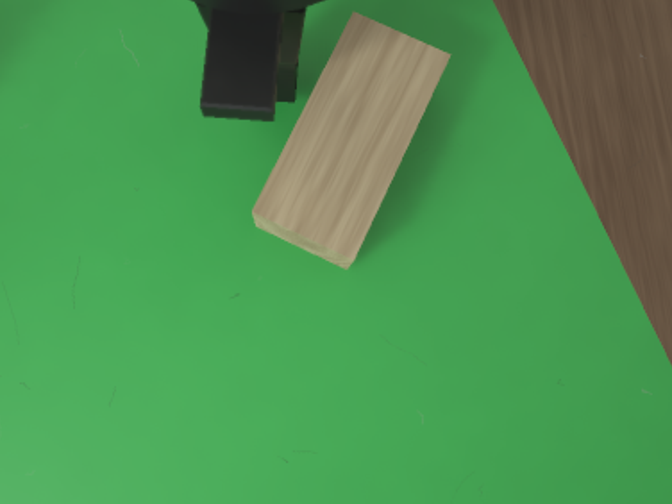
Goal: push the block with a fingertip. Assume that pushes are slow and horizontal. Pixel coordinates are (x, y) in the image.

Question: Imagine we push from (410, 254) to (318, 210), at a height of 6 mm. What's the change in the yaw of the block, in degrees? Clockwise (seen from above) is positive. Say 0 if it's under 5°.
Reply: 33
